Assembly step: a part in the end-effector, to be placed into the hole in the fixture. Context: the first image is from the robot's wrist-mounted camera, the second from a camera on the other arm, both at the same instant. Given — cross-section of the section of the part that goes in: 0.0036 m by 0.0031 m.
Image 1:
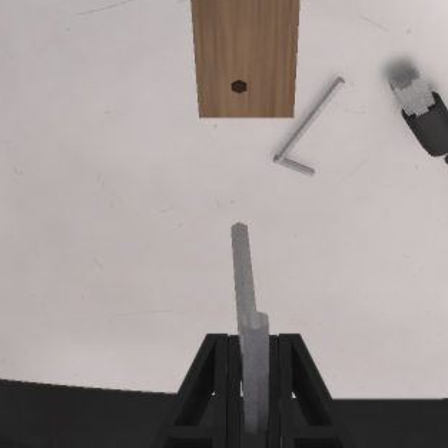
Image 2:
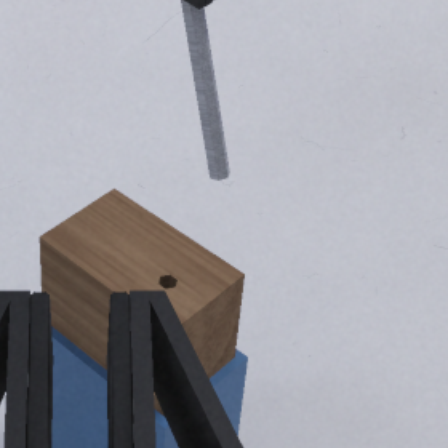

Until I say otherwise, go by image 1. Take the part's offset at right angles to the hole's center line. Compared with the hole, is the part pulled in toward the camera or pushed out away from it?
Pushed out

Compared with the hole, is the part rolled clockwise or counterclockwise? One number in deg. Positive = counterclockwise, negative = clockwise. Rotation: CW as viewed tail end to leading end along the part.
0.0

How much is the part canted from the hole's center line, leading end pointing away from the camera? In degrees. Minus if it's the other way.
19.4

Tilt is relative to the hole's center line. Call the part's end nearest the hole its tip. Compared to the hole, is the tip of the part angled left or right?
Left.

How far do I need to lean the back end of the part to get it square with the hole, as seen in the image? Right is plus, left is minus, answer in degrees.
-3.1°

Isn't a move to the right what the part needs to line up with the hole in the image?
No

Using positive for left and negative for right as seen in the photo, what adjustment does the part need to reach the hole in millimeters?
+1 mm

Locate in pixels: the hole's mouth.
(239, 86)

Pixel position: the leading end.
(239, 229)

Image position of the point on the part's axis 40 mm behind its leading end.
(252, 377)

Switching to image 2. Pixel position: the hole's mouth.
(167, 281)

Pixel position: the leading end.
(220, 176)

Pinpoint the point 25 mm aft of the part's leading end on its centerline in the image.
(197, 33)

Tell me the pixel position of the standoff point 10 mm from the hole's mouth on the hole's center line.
(170, 242)

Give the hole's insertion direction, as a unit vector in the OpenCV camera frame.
[0.00, 0.81, 0.58]

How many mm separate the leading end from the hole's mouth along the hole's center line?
31 mm

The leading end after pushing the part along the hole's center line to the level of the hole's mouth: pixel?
(207, 308)

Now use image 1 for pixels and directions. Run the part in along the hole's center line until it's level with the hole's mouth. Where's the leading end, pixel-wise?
(241, 120)

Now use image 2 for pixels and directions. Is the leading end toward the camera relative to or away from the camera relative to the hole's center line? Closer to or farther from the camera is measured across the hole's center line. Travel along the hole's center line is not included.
toward

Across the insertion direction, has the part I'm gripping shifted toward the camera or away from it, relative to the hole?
It has shifted toward the camera.
